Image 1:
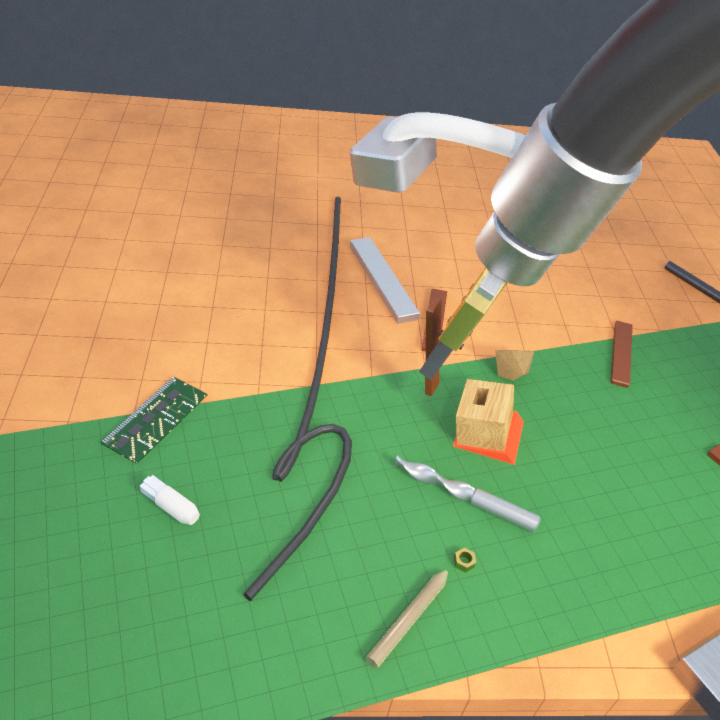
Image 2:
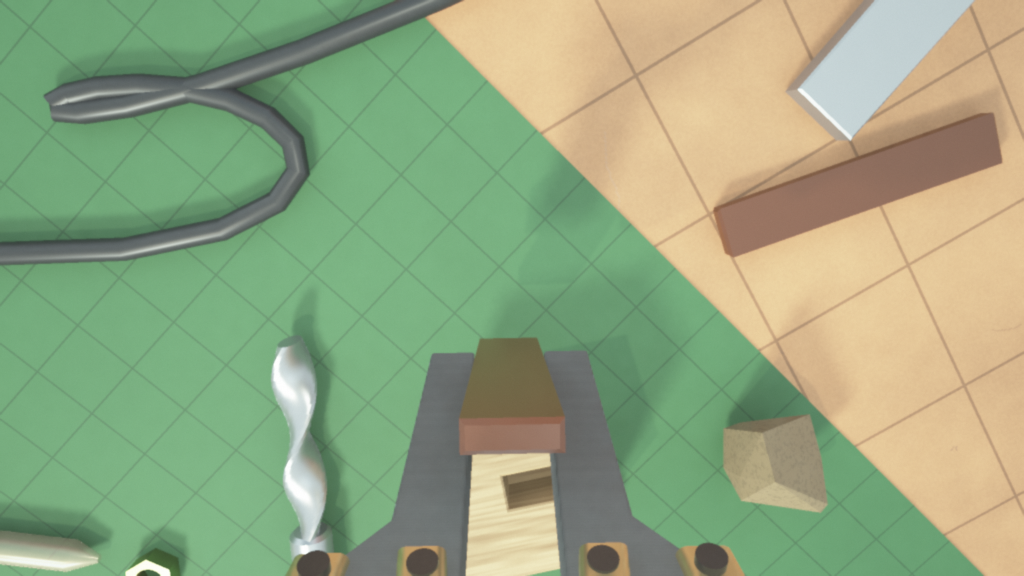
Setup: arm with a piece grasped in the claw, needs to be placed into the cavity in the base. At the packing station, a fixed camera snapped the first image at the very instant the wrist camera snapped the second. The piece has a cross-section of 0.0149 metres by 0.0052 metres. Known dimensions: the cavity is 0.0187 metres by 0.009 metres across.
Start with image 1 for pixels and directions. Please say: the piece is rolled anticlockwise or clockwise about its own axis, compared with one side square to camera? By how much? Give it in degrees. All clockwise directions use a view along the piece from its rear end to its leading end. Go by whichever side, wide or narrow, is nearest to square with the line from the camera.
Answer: 23 deg clockwise

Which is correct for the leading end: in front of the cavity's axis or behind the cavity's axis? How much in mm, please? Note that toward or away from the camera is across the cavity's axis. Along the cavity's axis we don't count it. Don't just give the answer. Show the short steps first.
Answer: Image 1: leading end at (432, 389), cavity at (480, 395)
Image 2: leading end at (508, 347), cavity at (540, 486)
Let g be the gap along the axis, d the offset away from image 1's camera, and s the offset to the right in image 1
s ≈ -36.5 mm
In image 1 it looks 4.5 mm out along the axis: 0.72 g + 0.69 d + 0.03 s = 4.5
In image 2 it looks -2.2 mm across the axis (right is positive): 0.96 d + 0.26 s = -2.2
Solving: g = 0.5 mm, d = 7.6 mm
Final answer: 7.6 mm behind

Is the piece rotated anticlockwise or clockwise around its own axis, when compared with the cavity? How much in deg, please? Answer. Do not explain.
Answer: 11 deg clockwise

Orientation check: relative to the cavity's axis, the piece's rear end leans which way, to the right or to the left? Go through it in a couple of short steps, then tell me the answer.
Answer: Leading end at (432, 389)
50 mm back along its center line: (433, 340)
If it were straight, that would be at (429, 339)
The difference has a component of 4.2 px to the right
At about 1.39 px/mm, that's 4.2 / 1.39 = 3.0 mm
Its rear end leans asin(3.0 / 50) = 3° that way, so its leading end points to the left
Final answer: Right

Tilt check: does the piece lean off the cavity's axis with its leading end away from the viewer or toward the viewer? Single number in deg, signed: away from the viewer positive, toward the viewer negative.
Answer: 1
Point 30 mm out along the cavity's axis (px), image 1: (480, 365)
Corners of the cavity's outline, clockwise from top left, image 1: (477, 386), (489, 388), (484, 405), (472, 403)
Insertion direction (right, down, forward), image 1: [0.10, 0.75, 0.65]
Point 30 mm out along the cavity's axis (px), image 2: (547, 526)
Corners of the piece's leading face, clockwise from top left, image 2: (483, 341), (533, 340), (534, 353), (483, 354)
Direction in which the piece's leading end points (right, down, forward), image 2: [-0.01, -0.06, 1.00]
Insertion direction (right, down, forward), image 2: [-0.01, 0.00, 1.00]
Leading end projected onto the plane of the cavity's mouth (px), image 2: (508, 347)
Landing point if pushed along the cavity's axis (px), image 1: (432, 390)

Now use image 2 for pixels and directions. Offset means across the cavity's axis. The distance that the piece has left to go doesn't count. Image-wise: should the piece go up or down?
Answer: Down
